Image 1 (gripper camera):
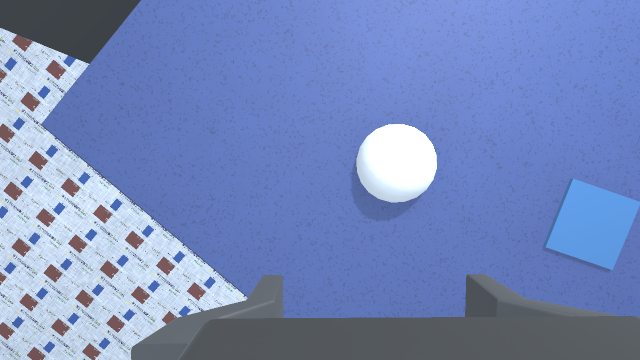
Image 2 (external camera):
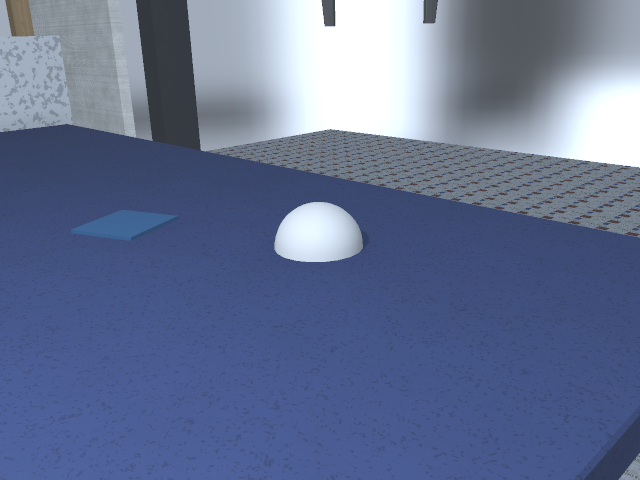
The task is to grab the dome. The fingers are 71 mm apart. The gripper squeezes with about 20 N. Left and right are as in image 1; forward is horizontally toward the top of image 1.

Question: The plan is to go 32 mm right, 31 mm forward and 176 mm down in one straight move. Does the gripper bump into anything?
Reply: Yes.
